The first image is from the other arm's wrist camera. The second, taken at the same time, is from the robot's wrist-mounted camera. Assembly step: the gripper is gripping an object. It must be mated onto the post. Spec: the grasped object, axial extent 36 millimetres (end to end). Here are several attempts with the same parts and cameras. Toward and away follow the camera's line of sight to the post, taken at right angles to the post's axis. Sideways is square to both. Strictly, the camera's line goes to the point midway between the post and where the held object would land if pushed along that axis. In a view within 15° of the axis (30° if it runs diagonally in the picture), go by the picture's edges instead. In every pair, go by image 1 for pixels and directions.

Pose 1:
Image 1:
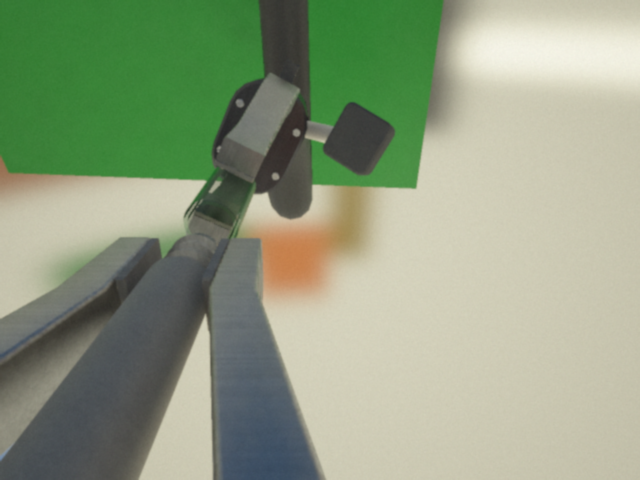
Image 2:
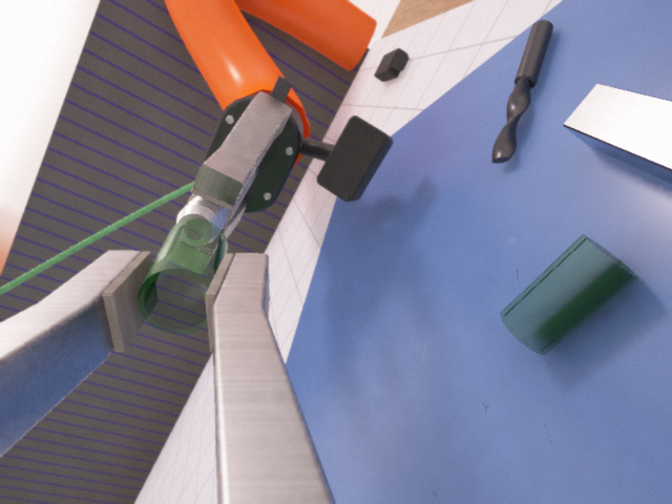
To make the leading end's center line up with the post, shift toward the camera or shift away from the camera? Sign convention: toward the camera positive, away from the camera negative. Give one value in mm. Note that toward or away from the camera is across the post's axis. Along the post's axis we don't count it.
-4
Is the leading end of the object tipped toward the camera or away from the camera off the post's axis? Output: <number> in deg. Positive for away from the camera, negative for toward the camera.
7
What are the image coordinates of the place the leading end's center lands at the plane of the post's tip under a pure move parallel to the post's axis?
x=202, y=239

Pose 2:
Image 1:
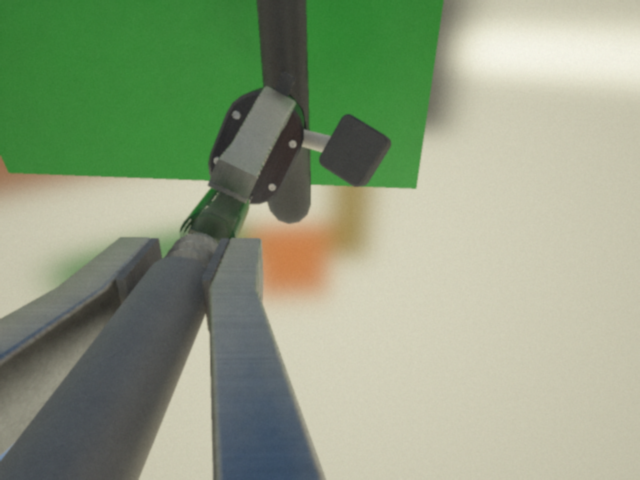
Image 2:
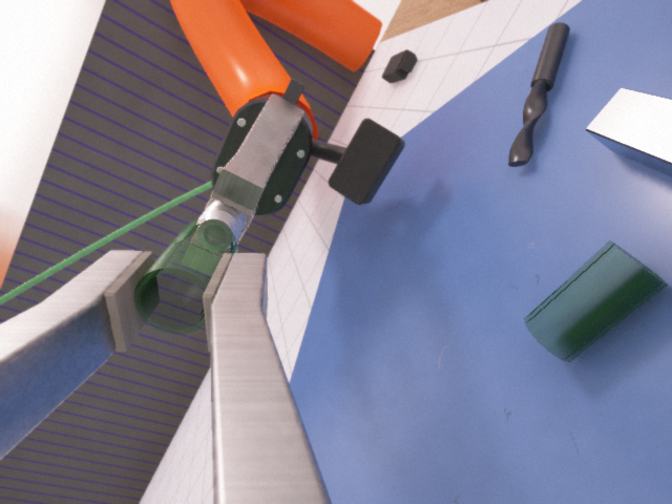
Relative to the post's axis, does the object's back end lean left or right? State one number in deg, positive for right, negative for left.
0
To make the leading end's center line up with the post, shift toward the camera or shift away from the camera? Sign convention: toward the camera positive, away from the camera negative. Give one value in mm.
0
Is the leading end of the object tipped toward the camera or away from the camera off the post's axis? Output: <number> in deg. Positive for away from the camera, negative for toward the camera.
0
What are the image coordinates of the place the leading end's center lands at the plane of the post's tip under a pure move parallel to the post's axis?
x=200, y=250
